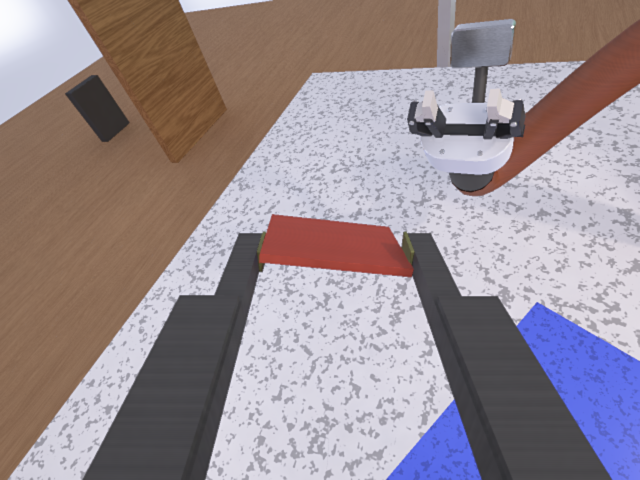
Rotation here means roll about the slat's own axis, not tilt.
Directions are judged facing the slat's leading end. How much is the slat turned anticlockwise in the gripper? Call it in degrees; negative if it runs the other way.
7
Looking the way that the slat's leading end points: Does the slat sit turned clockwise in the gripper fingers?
yes
